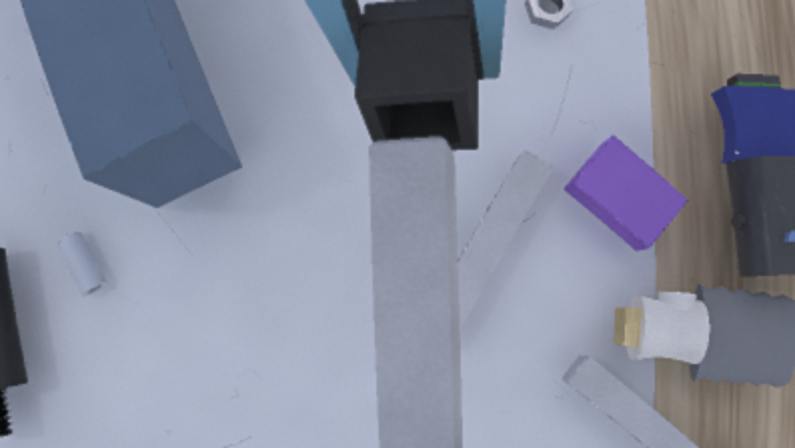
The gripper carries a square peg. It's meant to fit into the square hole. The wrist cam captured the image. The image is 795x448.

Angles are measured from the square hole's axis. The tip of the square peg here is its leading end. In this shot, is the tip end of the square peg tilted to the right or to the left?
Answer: It's tilted to the left.
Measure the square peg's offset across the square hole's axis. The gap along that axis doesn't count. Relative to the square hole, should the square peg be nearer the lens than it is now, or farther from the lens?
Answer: Nearer
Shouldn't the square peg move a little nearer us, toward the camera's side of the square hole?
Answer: Yes
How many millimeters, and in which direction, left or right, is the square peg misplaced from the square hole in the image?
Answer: 0.8 mm, left
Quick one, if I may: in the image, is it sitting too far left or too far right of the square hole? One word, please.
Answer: left
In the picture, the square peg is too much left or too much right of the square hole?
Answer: Too much left
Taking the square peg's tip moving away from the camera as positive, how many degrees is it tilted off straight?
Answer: -20°
